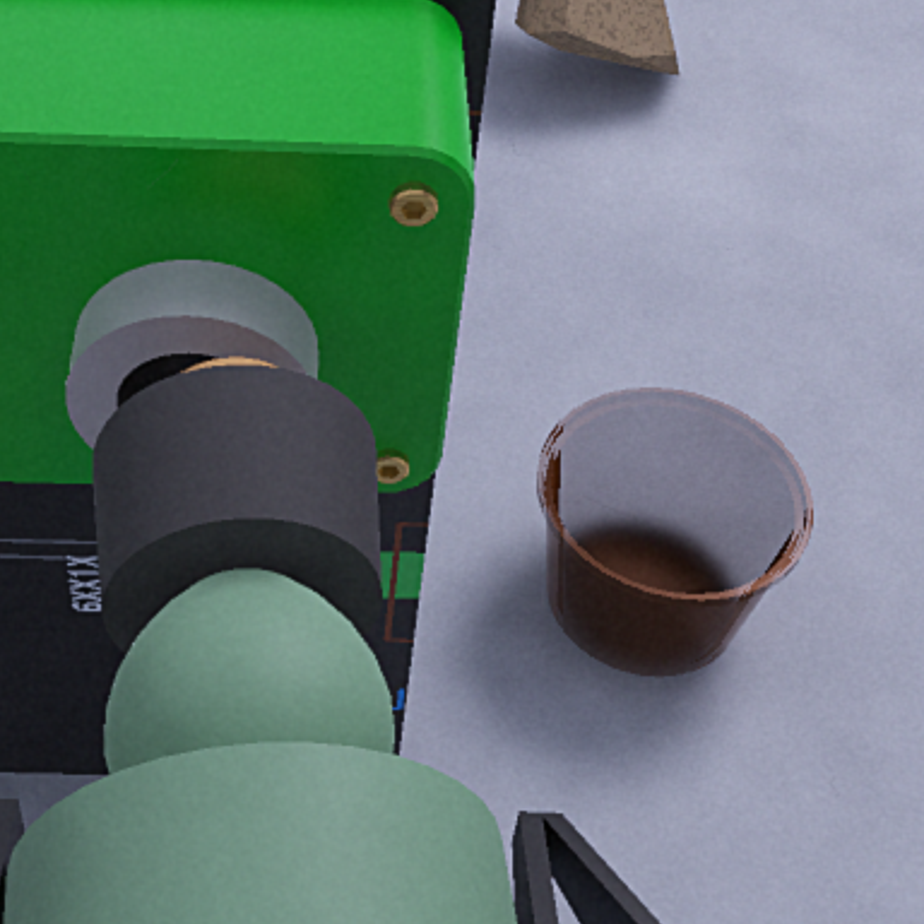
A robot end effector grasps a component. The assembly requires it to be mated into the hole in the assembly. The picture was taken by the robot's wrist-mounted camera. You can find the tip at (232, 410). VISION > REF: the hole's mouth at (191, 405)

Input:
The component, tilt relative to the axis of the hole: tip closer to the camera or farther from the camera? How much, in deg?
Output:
1° farther

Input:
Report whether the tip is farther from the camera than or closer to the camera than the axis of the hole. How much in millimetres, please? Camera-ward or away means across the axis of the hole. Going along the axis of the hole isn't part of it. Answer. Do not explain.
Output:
6 mm closer

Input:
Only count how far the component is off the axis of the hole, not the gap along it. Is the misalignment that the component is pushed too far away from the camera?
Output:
No

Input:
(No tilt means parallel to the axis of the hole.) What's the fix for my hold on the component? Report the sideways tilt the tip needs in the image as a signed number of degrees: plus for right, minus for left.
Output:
5°

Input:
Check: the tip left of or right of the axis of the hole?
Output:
Right

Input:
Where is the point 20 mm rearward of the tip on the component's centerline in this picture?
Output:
(242, 597)

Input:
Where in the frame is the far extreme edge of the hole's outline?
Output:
(188, 454)

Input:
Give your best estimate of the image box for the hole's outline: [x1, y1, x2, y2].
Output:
[116, 353, 266, 455]

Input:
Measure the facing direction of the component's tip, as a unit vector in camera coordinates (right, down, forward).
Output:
[-0.09, -0.70, 0.71]

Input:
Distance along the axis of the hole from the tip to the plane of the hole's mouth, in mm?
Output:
5 mm

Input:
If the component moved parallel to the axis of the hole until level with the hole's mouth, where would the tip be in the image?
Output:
(235, 365)
